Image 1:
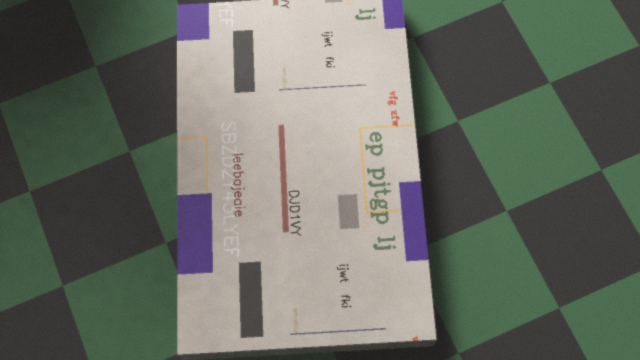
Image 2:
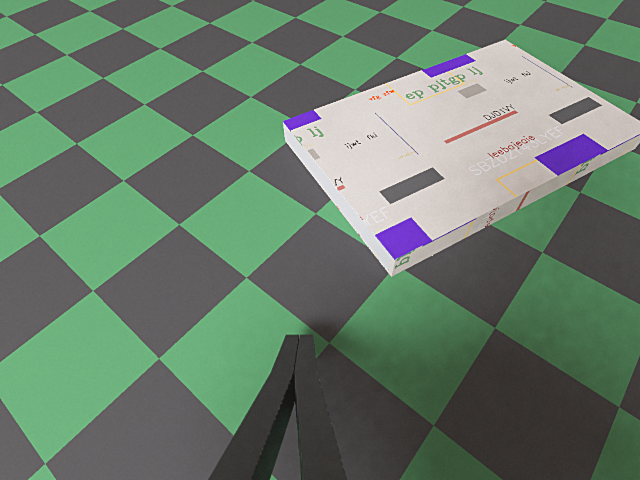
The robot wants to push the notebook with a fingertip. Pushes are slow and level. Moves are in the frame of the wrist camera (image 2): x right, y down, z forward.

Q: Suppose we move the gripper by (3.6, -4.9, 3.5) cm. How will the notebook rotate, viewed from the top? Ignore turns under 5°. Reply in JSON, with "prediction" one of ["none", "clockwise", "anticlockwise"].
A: {"prediction": "none"}
